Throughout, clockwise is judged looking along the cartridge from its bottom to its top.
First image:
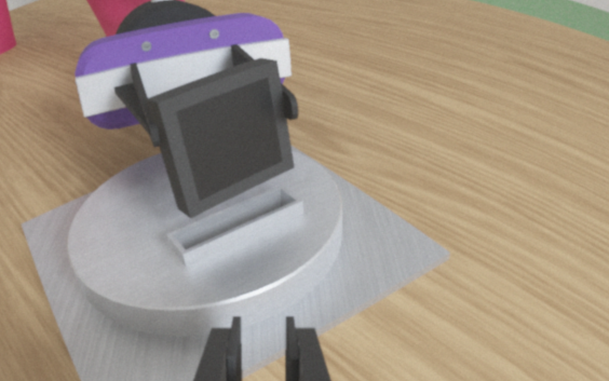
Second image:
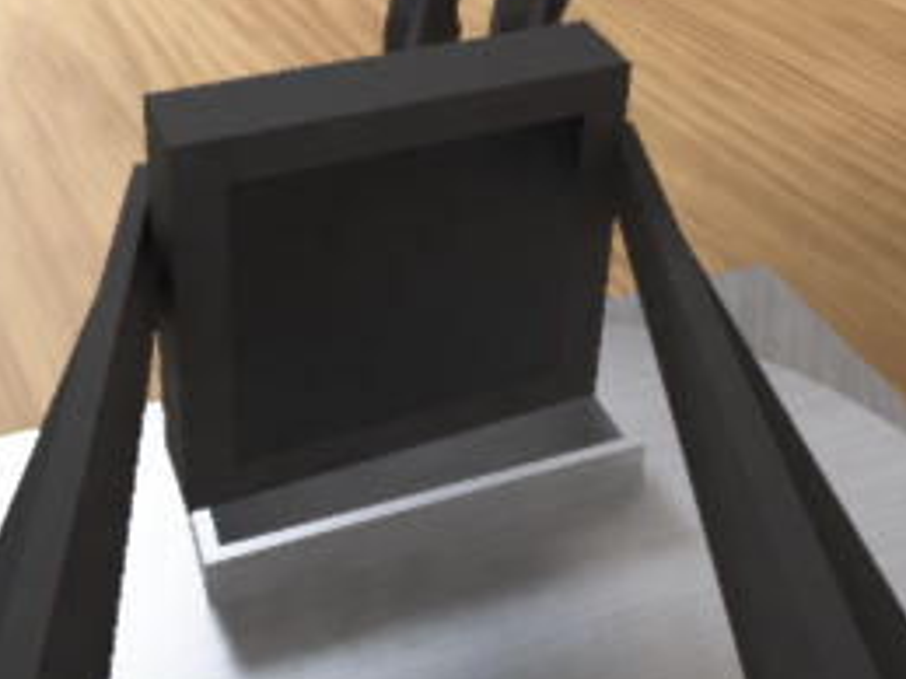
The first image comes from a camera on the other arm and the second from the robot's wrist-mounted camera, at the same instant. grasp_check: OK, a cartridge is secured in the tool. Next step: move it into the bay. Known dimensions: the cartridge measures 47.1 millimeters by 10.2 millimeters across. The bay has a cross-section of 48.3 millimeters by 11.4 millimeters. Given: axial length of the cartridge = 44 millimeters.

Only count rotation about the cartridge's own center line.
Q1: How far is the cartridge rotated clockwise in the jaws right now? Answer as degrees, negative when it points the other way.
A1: +18
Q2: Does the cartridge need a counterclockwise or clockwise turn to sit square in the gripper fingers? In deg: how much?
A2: counterclockwise, 18°
